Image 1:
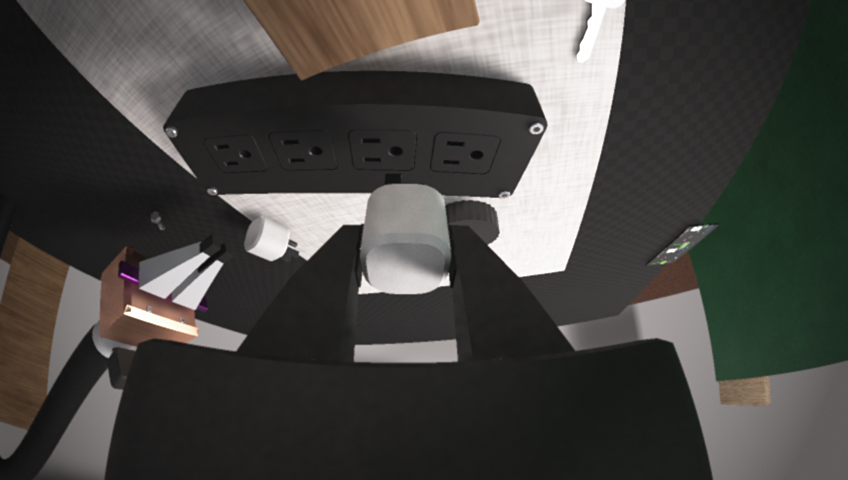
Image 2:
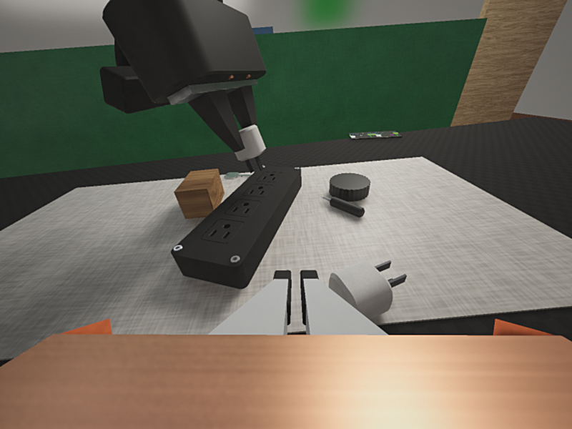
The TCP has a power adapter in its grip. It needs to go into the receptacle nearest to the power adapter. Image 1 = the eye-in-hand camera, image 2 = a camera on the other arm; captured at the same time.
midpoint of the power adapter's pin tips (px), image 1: [406, 187]
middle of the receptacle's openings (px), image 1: [382, 151]
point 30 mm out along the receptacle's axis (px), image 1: [378, 206]
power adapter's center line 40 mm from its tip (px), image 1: [405, 262]
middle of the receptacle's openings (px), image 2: [258, 190]
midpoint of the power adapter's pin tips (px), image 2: [258, 169]
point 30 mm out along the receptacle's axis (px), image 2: [254, 164]
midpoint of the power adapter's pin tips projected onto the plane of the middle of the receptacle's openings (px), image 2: [261, 185]
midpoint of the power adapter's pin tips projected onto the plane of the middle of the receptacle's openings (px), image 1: [406, 150]
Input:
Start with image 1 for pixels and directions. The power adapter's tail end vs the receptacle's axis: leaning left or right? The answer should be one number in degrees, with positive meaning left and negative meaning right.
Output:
0.6
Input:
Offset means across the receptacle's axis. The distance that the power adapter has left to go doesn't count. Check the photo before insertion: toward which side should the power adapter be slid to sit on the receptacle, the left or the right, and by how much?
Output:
The left, 10.8 mm
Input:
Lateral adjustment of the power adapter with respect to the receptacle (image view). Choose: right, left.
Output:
Left
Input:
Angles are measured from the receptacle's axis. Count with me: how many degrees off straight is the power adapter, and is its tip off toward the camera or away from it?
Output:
16.6 degrees, away from the camera.
